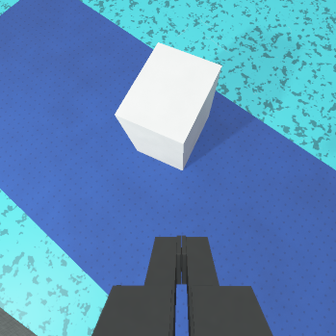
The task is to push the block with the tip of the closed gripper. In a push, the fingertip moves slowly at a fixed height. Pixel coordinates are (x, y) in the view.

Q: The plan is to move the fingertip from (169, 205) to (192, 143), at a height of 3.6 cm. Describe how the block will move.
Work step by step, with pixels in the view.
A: In the view, it goes mostly up.
The center of mass is at (172, 115).
The push's line passes right of the center of mass.
Pushing up, right of the center of mass, turns it counterclockwise.
Answer: It slides, and turns counterclockwise by about 20° (seen from above).
